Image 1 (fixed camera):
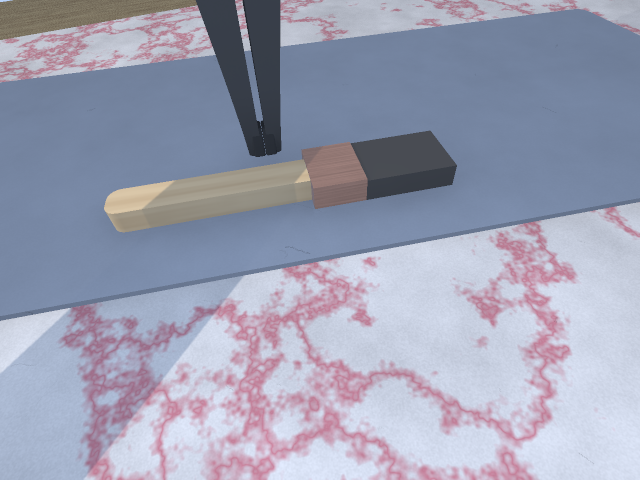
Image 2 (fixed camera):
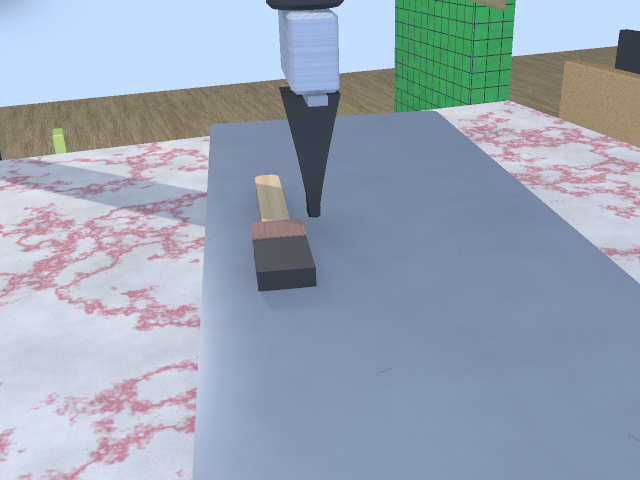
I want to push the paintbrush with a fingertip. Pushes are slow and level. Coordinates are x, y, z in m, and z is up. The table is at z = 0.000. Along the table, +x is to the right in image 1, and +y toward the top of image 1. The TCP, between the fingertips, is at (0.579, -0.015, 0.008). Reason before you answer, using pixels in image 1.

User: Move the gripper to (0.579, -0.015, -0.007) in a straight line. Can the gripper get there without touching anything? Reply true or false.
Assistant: Path of the gripper's tip: (265, 151) to (269, 175)
Height above the table: 0.008 m to -0.007 m
After 0.009 m, a finger hits the table at (268, 161).
Answer: false
